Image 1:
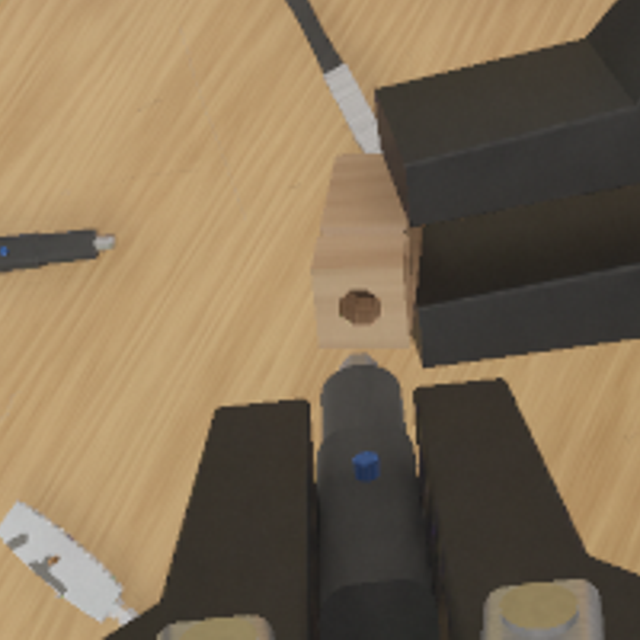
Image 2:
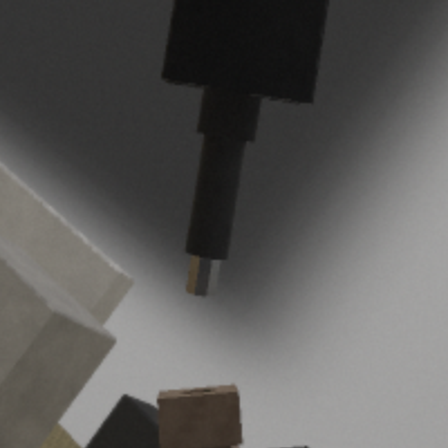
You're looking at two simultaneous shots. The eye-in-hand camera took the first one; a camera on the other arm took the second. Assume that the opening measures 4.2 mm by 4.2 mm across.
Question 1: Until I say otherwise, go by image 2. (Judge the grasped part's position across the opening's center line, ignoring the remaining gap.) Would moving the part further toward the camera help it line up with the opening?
No
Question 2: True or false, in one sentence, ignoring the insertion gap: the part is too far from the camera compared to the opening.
False, it is not too far from the camera.
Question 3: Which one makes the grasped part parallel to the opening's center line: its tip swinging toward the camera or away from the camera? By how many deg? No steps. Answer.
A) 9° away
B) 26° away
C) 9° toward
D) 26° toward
C
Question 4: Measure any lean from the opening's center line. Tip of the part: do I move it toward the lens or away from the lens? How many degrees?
Toward the lens, 9°
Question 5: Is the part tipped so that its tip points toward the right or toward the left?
Its tip points toward the left.
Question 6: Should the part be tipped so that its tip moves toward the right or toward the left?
Its tip should move toward the right.
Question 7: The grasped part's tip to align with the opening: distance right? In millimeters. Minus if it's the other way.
-1
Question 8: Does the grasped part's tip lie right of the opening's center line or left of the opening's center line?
right
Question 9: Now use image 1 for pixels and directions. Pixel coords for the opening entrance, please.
(360, 308)
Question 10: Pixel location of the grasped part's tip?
(359, 371)
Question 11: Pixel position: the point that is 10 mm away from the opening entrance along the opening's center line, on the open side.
(349, 372)
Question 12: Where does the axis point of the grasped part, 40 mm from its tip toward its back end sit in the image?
(378, 616)
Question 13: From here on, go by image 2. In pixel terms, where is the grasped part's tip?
(200, 293)
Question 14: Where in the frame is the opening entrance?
(197, 391)
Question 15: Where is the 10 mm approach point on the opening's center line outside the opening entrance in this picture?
(191, 305)
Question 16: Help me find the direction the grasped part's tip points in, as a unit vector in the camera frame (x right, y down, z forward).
[-0.16, 0.98, -0.14]
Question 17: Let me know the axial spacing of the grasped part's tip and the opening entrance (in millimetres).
11 mm
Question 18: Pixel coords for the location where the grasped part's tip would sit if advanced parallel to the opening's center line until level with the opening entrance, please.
(207, 391)
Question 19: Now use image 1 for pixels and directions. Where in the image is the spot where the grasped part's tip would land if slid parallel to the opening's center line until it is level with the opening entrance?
(370, 298)
